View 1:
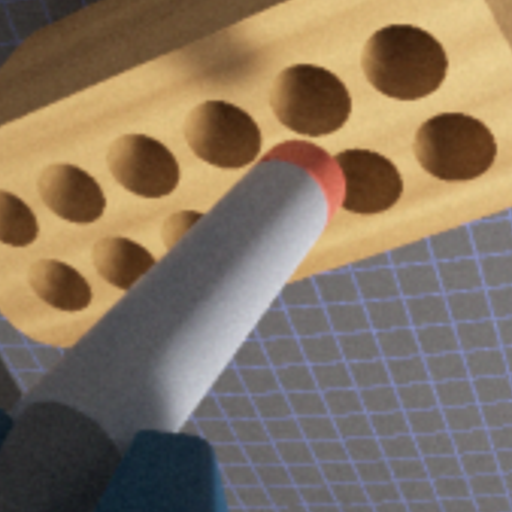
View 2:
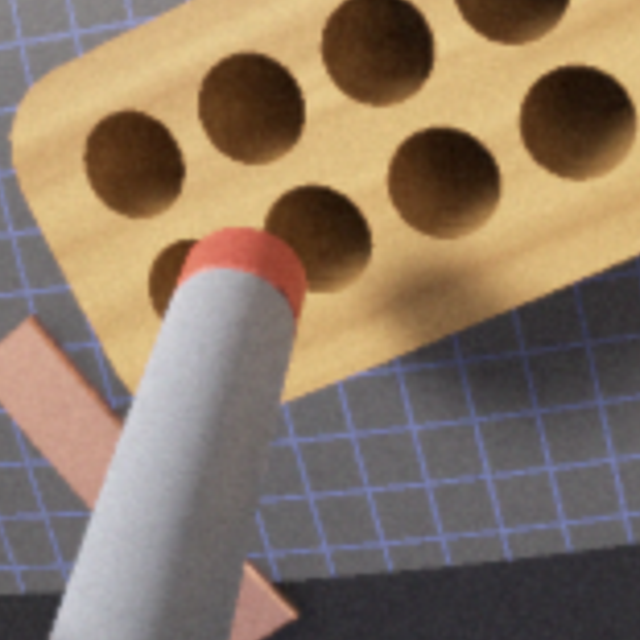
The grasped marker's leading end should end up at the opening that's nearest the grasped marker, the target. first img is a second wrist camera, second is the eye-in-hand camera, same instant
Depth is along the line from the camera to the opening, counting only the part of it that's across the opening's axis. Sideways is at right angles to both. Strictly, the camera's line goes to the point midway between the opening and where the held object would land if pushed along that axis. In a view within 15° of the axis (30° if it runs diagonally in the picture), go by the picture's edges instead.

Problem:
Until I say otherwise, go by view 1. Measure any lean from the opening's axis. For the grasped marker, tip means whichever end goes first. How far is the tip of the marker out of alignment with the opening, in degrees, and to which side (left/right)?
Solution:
11 degrees, right
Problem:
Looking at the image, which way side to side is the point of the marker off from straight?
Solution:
Right
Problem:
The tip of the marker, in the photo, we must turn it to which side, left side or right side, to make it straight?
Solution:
left
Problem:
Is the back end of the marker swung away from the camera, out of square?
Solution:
No
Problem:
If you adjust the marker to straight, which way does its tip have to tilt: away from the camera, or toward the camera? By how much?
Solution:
Toward the camera, 10 degrees
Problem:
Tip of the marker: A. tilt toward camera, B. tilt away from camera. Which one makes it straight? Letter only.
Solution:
A
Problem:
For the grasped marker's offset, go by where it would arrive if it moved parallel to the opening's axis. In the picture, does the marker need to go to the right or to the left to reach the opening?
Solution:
It needs to go to the left.
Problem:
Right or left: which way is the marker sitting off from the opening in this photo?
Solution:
right
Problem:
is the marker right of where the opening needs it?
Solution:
yes
